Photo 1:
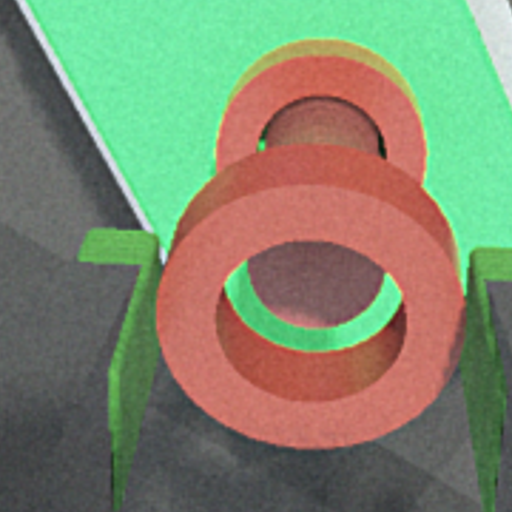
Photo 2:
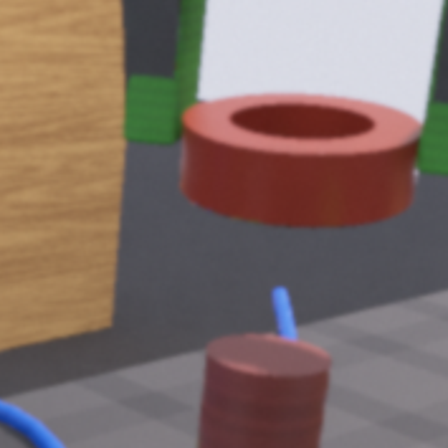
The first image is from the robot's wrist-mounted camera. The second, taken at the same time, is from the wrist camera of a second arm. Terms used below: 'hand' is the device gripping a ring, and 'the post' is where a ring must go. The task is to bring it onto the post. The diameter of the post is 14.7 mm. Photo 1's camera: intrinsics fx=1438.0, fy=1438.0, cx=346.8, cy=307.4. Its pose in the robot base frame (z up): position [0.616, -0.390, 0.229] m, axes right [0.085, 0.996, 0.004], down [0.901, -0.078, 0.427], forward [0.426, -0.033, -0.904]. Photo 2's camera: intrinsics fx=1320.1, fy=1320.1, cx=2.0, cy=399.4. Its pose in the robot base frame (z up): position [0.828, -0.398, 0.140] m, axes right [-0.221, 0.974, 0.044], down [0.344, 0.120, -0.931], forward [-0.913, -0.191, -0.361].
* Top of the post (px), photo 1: (317, 266)
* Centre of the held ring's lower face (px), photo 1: (314, 275)
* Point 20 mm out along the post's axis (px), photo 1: (314, 353)
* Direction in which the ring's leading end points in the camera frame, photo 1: [0.02, -0.52, 0.85]
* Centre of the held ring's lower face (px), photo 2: (294, 191)
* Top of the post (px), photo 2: (268, 354)
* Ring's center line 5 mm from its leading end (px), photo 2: (298, 149)
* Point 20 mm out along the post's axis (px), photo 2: (289, 187)
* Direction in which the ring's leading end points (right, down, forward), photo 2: [0.01, 0.89, 0.45]
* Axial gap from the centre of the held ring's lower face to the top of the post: 18.2 mm
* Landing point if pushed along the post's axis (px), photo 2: (276, 337)
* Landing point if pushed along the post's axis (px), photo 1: (317, 204)
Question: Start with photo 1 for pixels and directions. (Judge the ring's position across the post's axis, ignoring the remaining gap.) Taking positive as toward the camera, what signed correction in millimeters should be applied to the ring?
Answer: -7.1 mm
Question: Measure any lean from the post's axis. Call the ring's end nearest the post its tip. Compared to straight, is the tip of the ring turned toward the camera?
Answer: Yes
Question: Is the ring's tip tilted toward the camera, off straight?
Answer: Yes.
